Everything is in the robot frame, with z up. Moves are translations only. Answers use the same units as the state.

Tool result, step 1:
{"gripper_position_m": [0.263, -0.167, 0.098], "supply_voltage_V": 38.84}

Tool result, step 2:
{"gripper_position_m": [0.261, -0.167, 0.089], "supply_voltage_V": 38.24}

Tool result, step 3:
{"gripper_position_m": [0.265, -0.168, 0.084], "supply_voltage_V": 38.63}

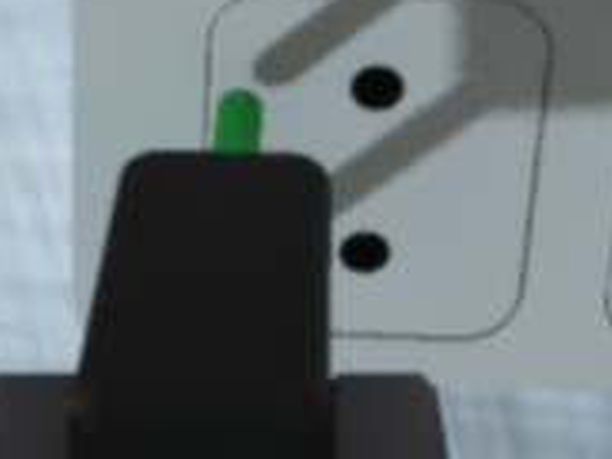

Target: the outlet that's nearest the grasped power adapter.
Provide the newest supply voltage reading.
38.63 V
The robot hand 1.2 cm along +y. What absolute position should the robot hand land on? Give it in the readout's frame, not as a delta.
[0.265, -0.156, 0.084]
